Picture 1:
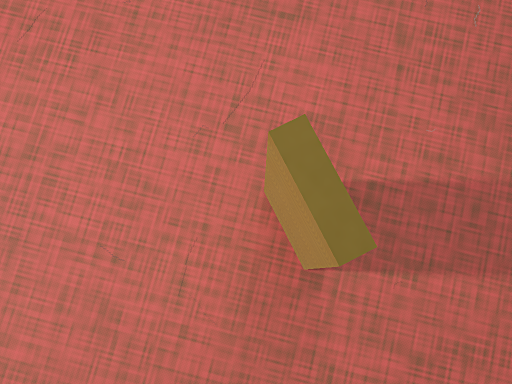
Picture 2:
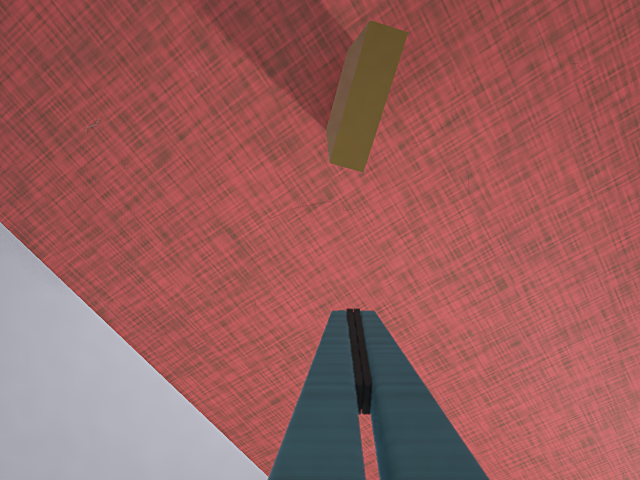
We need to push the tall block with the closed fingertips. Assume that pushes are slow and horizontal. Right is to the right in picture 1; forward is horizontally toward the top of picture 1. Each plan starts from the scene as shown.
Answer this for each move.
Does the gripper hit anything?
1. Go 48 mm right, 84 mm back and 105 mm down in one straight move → Yes
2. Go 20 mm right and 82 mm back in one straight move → No
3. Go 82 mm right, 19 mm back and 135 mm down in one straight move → No
